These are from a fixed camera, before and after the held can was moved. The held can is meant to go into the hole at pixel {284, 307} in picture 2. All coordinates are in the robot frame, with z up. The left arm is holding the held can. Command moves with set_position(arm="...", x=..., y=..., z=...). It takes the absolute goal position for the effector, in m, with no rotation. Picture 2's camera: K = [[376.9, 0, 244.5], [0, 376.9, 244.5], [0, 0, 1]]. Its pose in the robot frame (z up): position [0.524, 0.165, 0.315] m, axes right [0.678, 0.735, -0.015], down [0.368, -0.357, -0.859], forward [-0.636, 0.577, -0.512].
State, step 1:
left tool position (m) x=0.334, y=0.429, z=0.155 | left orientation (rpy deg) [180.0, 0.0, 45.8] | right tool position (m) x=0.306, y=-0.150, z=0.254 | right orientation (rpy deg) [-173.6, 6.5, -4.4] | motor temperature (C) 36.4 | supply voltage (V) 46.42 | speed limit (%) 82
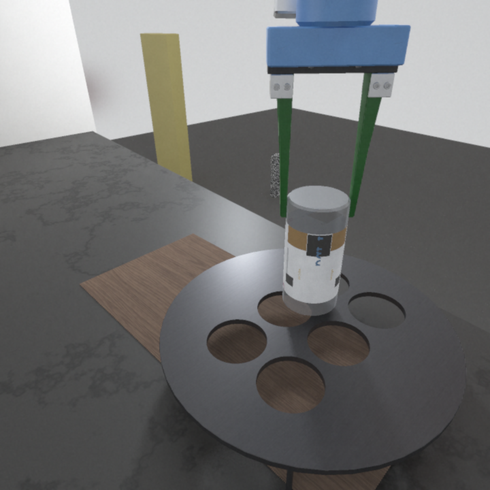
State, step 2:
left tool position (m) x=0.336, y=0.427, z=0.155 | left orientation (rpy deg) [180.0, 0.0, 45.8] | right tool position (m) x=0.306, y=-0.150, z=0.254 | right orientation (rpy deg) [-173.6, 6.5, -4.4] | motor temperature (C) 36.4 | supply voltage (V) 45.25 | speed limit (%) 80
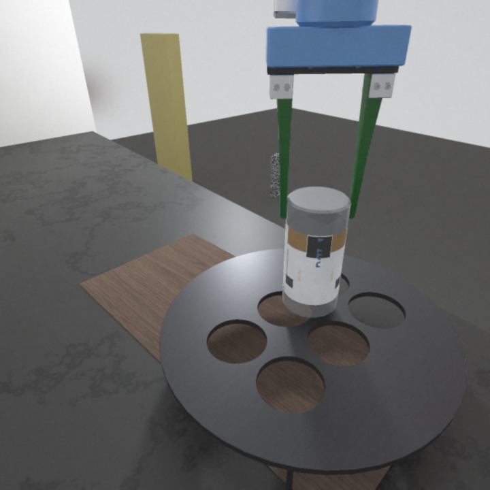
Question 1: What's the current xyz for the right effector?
x=0.306, y=-0.150, z=0.254
